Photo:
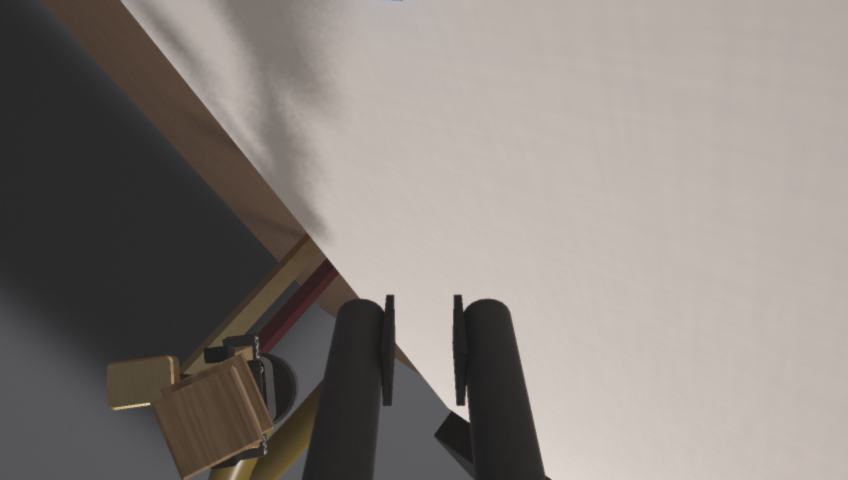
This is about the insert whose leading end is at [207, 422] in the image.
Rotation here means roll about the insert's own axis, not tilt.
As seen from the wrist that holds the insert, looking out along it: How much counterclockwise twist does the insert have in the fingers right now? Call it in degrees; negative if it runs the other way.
-18.1
